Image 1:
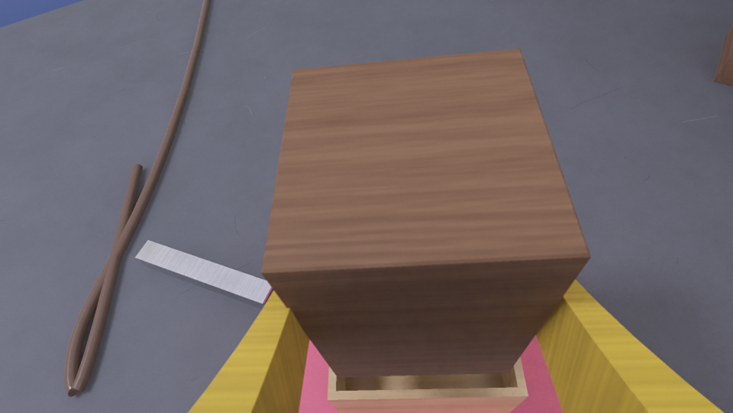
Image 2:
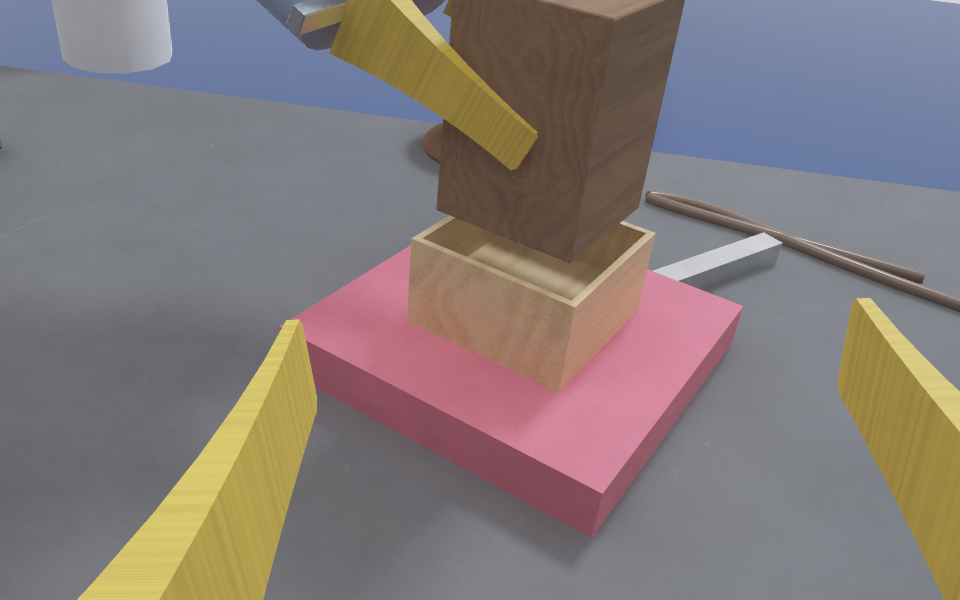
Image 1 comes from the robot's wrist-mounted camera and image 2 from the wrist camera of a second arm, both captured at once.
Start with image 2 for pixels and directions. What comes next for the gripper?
It's lined up and straight, so push it straight in.
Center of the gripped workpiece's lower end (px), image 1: [415, 295]
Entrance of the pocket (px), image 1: [418, 302]
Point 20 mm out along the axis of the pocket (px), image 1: [418, 282]
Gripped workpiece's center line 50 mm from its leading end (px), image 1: [413, 226]
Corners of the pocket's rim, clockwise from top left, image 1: [341, 236], [487, 229], [517, 387], [335, 391]
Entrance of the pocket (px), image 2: [537, 235]
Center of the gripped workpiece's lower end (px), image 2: [540, 209]
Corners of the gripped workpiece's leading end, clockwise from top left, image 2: [436, 210], [515, 165], [638, 208], [570, 264]
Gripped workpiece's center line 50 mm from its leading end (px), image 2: [559, 84]
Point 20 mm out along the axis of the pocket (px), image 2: [544, 189]
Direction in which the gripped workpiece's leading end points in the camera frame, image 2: [-0.10, 0.83, 0.54]
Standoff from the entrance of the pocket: 11 mm
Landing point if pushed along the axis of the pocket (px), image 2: [536, 233]
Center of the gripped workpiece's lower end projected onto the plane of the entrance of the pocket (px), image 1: [415, 305]
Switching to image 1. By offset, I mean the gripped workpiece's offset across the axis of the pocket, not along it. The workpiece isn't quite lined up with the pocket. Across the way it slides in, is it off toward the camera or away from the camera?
toward
